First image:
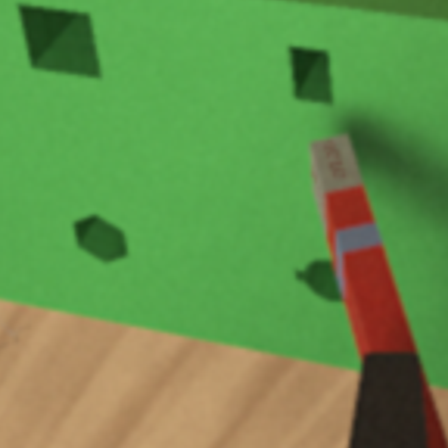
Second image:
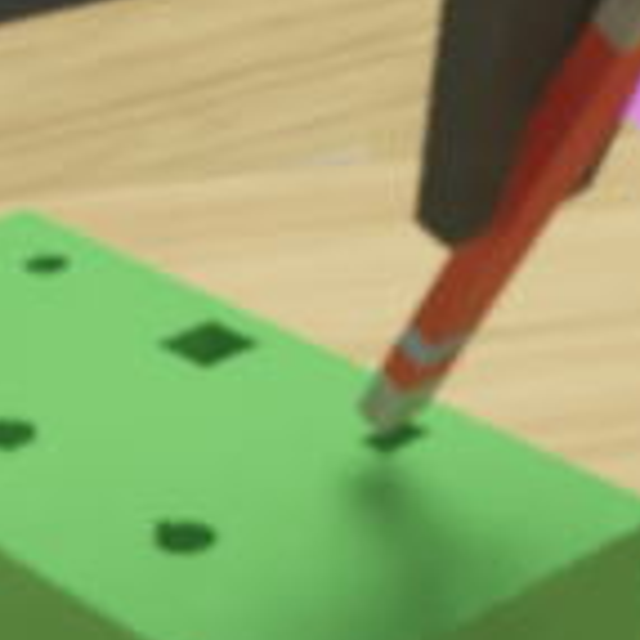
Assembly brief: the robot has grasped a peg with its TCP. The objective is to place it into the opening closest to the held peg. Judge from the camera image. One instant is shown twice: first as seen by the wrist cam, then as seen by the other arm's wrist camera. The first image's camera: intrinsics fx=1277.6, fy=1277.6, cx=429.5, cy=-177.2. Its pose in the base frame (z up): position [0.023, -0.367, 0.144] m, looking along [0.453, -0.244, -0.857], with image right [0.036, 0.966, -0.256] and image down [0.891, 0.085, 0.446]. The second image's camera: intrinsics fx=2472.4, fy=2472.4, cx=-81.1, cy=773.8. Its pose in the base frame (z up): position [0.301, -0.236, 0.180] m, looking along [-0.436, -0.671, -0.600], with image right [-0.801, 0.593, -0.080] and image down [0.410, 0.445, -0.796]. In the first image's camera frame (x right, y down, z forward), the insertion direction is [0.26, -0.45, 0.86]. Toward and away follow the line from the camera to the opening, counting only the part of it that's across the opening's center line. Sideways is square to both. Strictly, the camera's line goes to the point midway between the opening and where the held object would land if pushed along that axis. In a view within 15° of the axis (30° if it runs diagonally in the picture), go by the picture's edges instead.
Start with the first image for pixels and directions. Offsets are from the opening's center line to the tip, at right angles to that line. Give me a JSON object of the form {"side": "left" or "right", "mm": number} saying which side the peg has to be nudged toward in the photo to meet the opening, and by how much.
{"side": "left", "mm": 6}
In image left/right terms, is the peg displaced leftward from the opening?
No
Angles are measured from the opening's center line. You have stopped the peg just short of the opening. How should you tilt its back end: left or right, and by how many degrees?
Left, 29°
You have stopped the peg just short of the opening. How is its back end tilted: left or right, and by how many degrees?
Right, 29°
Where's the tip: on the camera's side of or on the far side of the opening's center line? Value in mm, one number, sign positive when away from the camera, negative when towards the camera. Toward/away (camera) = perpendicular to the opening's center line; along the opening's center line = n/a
3
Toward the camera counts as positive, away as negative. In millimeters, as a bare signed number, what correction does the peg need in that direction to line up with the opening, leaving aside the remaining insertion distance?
3
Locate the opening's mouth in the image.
[310, 77]
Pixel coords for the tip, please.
[329, 162]
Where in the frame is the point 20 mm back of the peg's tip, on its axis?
[372, 302]
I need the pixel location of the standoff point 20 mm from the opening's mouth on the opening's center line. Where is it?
[244, 198]
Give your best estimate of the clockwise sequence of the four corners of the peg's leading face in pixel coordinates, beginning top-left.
[309, 141], [347, 134], [349, 182], [312, 190]
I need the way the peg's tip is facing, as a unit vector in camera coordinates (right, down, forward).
[-0.28, -0.47, 0.84]
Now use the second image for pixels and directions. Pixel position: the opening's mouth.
[394, 435]
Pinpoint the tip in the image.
[389, 410]
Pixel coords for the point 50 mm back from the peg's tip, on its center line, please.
[579, 112]
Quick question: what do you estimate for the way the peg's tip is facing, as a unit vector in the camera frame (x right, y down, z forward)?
[-0.19, 0.44, 0.88]
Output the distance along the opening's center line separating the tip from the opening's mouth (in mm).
7 mm
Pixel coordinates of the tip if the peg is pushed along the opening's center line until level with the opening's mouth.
[386, 465]
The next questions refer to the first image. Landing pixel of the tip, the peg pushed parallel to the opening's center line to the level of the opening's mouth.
[349, 120]
